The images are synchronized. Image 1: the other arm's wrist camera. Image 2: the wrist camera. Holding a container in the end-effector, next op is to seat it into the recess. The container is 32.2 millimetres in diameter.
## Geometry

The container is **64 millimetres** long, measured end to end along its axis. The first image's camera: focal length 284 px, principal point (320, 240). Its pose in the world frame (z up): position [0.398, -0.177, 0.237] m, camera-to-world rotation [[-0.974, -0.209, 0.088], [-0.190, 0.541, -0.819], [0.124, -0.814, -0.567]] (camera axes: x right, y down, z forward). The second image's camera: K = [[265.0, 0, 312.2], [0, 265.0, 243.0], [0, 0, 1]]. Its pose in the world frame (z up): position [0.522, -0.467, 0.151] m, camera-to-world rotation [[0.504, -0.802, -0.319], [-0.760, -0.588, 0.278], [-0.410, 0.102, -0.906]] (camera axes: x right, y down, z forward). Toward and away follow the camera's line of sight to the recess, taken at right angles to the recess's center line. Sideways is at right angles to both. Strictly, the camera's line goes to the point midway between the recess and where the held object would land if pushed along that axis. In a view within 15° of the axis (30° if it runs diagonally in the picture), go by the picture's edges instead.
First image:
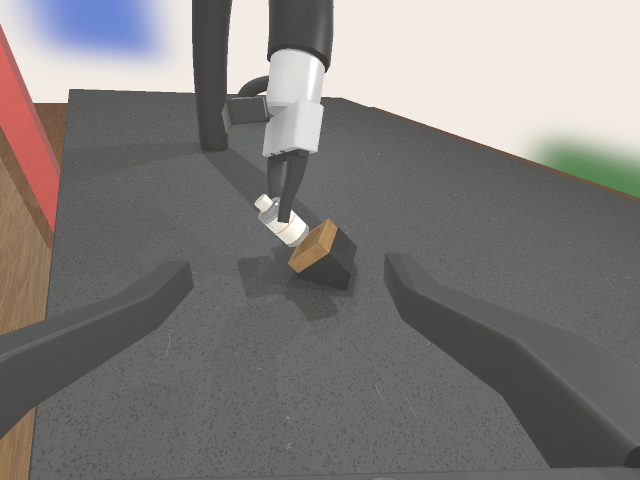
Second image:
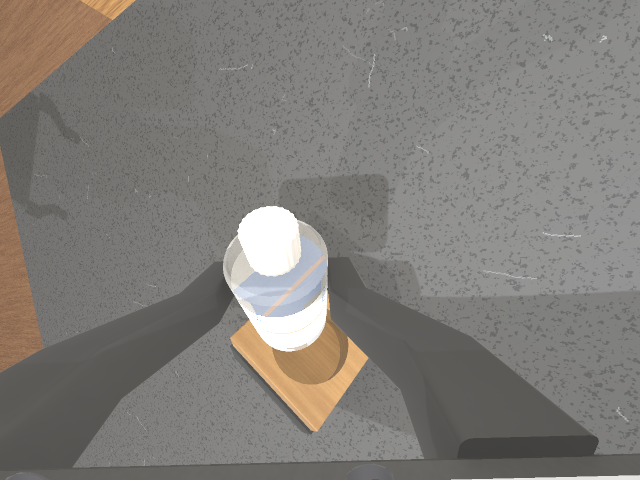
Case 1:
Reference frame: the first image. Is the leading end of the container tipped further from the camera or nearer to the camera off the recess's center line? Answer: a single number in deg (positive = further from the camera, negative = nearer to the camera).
11
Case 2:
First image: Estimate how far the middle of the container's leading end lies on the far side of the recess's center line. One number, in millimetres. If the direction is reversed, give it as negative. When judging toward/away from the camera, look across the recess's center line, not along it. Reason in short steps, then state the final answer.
The first image: leading end at (299, 237), recess at (309, 239)
The second image: leading end at (291, 316), recess at (310, 341)
Let g be the gap along the axis, d the offset away from the first image's camera, and s the offset downward in the first image
s ≈ 6.5 mm
In the first image it looks 9.1 mm out along the axis: 0.97 g + 0.23 d = 9.1
In the second image it looks -13.5 mm across the axis (right is positive): 0.9 d - 0.43 s = -13.5
Solving: g = 12.2 mm, d = -11.9 mm
Answer: -11.9
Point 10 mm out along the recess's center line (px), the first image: (303, 233)
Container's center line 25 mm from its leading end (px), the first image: (285, 223)
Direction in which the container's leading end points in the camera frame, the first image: [0.64, 0.63, 0.44]
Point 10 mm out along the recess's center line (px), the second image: (314, 335)
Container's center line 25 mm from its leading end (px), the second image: (285, 292)
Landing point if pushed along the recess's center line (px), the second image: (289, 323)
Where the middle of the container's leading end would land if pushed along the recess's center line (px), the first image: (307, 244)
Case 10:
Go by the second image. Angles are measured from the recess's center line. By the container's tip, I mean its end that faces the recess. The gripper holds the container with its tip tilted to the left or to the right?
The tip is tilted to the right.
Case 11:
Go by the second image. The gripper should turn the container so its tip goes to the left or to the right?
So the tip goes to the left.
